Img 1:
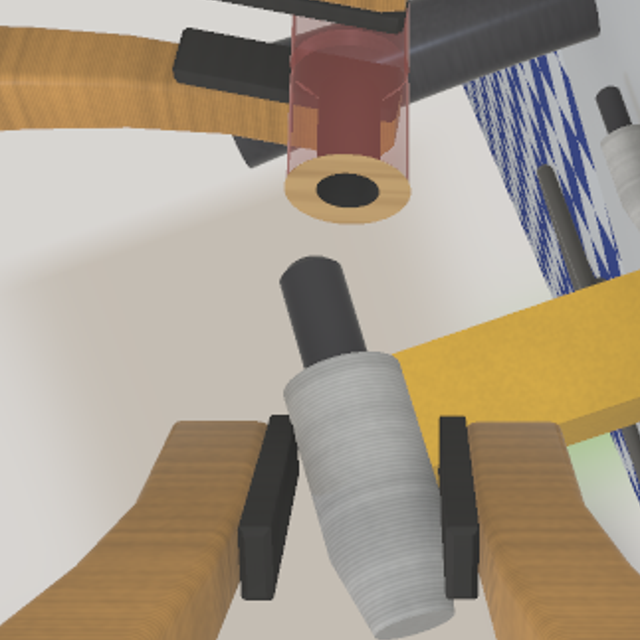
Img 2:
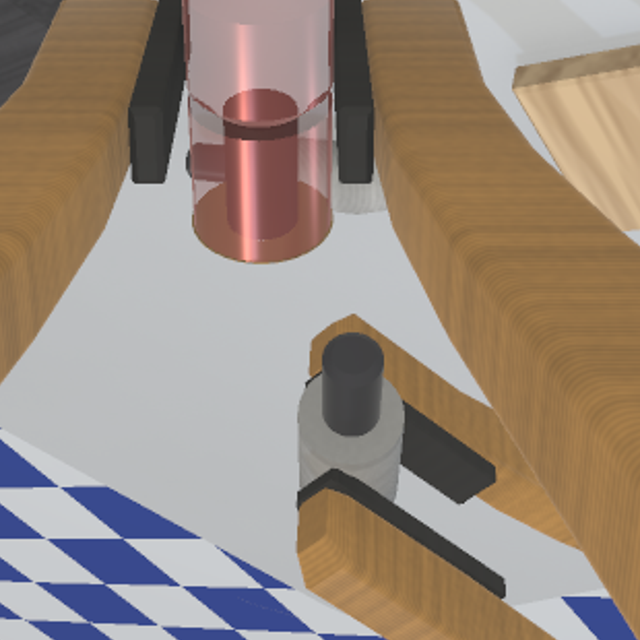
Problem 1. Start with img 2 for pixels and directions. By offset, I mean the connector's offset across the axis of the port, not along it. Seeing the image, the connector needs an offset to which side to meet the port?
The left

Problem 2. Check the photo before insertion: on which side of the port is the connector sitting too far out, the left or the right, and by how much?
The right, 7.8 mm

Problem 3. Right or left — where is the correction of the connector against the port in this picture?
Left

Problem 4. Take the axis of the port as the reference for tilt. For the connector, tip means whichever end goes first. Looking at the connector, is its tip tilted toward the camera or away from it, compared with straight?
toward

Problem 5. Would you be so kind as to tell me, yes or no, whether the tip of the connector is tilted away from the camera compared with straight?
No

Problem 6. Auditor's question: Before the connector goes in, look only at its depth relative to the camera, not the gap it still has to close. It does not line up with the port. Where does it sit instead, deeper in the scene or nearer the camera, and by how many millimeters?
Nearer the camera, 3.2 mm

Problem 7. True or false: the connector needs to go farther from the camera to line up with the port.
True
